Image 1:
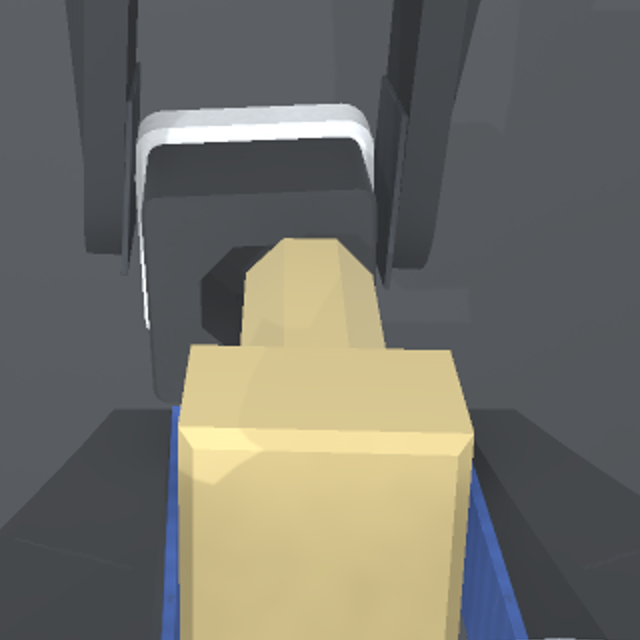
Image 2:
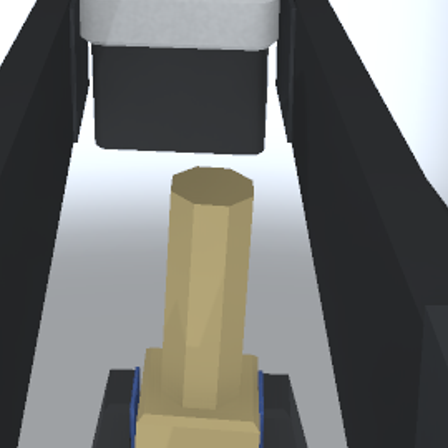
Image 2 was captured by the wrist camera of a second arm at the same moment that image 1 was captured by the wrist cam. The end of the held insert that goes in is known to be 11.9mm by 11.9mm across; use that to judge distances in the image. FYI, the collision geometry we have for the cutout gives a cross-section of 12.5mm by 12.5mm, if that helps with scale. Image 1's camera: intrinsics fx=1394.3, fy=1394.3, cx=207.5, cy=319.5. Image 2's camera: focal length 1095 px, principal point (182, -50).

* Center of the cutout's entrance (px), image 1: (261, 302)
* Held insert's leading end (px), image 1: (308, 298)
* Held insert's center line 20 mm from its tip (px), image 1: (312, 384)
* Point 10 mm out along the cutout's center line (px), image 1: (265, 347)
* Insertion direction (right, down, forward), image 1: [0.00, -0.45, 0.89]
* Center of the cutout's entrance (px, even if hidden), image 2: (185, 112)
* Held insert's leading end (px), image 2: (212, 185)
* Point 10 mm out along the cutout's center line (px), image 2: (186, 172)
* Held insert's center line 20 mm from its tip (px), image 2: (205, 307)
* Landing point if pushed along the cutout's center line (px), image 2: (212, 129)
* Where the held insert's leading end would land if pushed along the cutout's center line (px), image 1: (302, 258)
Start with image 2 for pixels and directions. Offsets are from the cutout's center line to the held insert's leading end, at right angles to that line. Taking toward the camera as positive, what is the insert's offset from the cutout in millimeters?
5.0 mm
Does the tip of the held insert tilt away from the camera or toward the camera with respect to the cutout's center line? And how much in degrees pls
5° away
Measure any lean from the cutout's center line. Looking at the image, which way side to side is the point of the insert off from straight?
Right
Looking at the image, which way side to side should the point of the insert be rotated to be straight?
Left
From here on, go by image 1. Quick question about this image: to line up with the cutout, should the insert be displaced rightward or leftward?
It should be displaced leftward.
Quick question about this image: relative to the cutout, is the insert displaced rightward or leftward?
It's displaced rightward.
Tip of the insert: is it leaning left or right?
Right.
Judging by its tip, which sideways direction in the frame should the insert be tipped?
Left
